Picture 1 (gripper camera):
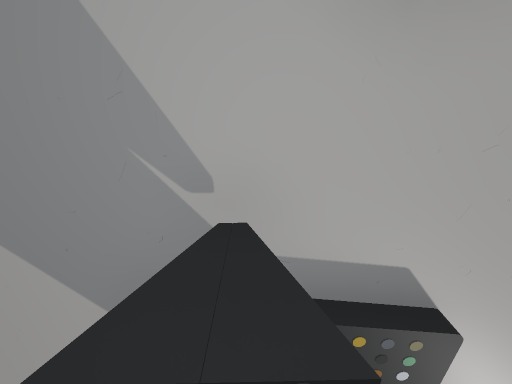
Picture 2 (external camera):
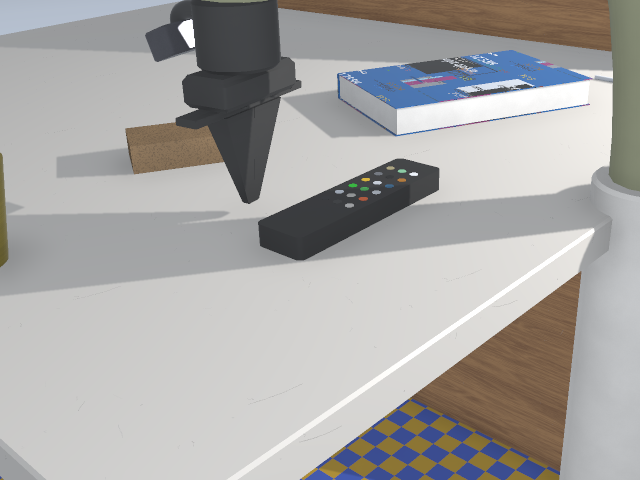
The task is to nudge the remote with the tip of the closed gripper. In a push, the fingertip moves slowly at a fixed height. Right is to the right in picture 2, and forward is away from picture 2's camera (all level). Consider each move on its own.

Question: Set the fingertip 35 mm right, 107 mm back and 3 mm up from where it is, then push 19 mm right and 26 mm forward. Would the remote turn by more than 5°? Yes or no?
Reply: No

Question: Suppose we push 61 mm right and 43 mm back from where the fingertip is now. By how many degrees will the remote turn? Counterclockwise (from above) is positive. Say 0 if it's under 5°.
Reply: 18

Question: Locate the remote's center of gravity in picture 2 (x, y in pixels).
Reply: (354, 204)

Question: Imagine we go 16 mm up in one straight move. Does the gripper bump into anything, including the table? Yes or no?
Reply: No

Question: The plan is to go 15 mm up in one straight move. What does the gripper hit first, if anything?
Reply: Nothing

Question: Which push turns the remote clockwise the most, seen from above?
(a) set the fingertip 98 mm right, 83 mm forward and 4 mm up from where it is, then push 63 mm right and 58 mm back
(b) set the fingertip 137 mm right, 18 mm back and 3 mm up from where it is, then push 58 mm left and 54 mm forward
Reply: (a)

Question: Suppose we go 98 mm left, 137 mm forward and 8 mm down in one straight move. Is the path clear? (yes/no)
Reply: no

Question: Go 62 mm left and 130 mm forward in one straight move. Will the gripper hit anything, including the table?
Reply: Yes.

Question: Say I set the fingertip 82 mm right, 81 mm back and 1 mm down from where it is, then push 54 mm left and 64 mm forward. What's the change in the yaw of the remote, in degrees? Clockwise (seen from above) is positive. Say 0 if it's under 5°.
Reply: 38
